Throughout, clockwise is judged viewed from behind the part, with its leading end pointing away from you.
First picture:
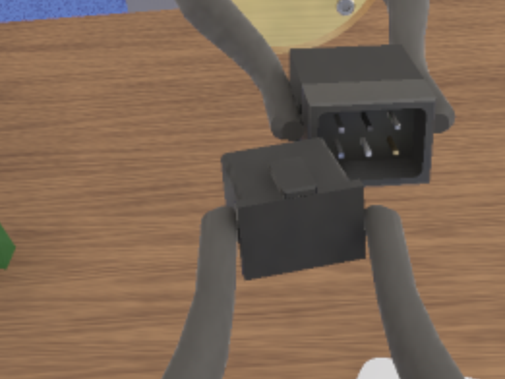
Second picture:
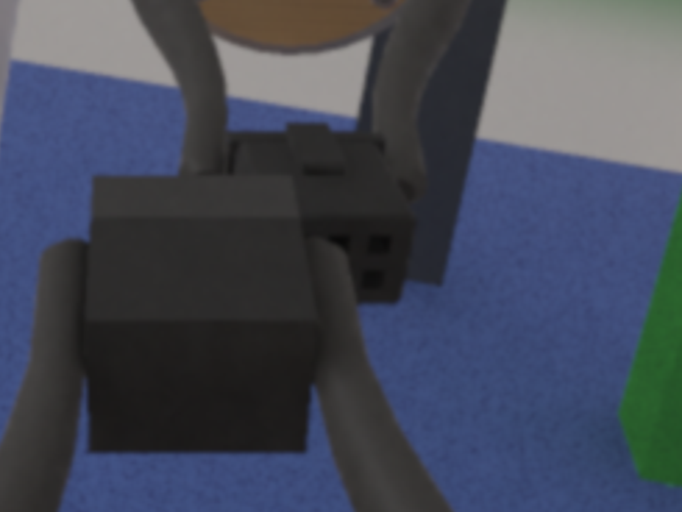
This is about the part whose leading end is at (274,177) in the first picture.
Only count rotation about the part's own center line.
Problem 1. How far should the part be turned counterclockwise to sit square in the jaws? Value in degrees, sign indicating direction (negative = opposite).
-4
